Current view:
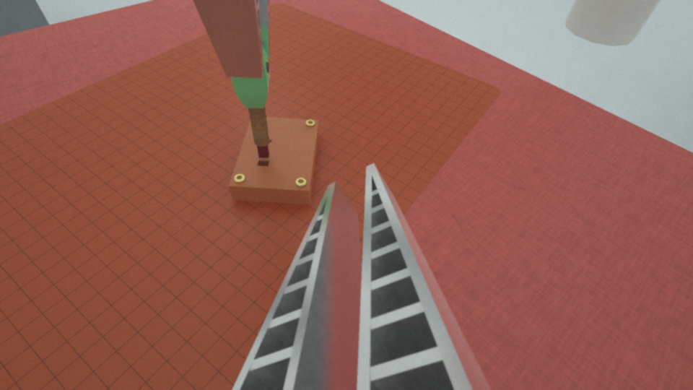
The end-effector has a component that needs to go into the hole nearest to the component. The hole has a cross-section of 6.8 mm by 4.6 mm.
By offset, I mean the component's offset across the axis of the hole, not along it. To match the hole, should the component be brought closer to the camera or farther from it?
Closer
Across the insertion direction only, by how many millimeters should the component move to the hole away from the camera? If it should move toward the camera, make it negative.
-4.3 mm
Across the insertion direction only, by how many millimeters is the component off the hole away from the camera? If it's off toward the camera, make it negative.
+4.3 mm
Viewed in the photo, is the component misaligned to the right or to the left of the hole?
Right
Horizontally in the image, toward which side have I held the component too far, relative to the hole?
The right.
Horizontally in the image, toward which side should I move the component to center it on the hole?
The left.
